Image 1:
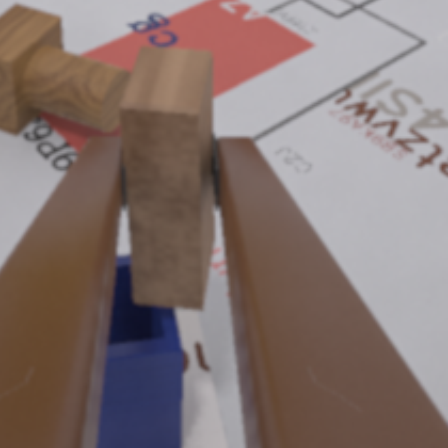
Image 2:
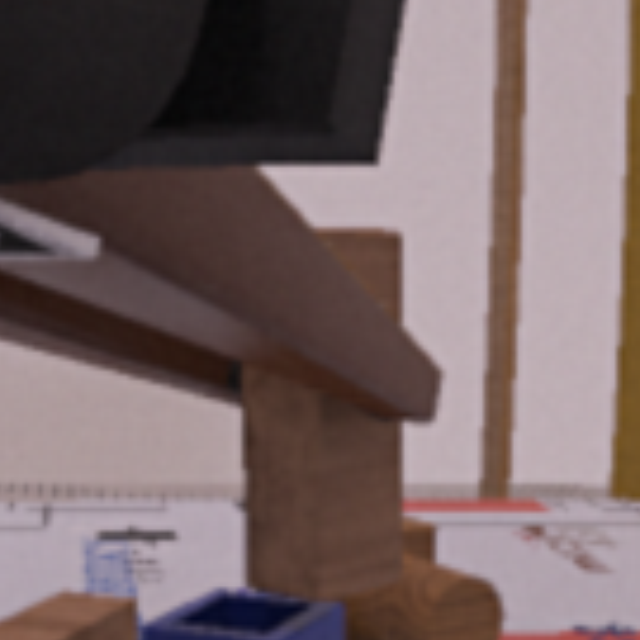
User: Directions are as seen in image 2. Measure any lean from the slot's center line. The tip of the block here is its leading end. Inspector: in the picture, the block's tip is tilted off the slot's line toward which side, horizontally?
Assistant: Right
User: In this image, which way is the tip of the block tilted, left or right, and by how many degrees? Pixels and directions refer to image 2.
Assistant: Right, 2 degrees
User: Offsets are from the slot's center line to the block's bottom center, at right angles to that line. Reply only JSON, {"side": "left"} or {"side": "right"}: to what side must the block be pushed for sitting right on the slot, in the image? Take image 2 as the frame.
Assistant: {"side": "left"}
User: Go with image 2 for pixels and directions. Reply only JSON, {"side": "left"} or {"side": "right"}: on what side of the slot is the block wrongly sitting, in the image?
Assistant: {"side": "right"}
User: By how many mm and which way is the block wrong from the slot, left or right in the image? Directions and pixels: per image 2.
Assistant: 11.7 mm right
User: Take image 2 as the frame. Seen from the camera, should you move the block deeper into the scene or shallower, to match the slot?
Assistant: Deeper
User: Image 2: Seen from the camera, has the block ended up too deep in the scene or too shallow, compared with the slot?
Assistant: Too shallow
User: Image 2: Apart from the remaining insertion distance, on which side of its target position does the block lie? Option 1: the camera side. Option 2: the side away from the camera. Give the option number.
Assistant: 1
